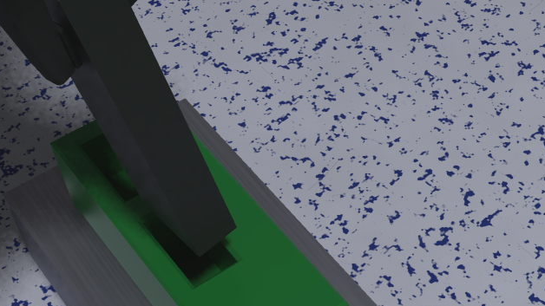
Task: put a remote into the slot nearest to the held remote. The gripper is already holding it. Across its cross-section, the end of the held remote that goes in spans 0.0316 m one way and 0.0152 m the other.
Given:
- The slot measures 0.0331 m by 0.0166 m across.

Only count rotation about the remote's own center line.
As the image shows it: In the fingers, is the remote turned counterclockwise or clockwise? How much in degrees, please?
clockwise, 15 degrees
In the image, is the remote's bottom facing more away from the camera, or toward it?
away
